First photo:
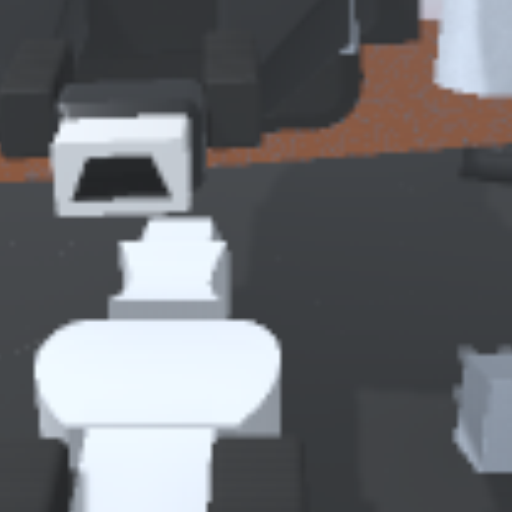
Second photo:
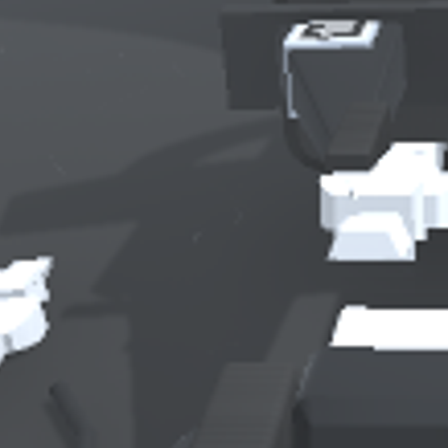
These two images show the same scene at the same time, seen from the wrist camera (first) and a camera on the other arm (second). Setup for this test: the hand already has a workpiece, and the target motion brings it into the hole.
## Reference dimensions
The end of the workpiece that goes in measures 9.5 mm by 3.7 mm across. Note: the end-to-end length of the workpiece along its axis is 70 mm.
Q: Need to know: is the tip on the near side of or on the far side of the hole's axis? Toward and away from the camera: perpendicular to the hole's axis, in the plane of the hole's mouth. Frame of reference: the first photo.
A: near side
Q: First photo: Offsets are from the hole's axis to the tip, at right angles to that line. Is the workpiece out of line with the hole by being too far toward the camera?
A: Yes
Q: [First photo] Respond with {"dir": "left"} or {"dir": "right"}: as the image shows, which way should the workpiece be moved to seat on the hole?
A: {"dir": "left"}
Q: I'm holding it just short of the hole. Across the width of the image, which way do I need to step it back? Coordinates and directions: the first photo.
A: To the left.
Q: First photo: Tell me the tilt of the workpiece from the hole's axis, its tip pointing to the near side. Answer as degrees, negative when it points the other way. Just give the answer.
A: 10
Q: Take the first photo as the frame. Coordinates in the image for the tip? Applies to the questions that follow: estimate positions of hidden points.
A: (181, 233)
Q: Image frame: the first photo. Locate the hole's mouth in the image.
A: (120, 178)
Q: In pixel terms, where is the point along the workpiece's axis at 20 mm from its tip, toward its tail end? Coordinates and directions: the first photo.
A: (167, 339)
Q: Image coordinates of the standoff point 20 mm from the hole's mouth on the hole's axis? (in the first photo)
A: (105, 236)
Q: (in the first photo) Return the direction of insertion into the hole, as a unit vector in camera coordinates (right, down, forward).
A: [0.00, -0.32, 0.95]
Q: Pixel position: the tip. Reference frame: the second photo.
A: (364, 244)
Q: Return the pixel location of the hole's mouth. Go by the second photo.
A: (414, 346)
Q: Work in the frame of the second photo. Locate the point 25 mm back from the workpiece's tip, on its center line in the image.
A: (391, 204)
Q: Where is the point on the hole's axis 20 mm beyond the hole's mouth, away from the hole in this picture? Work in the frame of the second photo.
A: (428, 272)
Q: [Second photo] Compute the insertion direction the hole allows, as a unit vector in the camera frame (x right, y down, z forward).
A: [-0.02, 0.33, -0.94]
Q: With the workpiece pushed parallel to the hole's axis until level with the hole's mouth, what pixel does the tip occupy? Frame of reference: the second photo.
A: (336, 331)
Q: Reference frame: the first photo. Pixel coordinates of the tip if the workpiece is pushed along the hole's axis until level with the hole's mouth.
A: (191, 161)
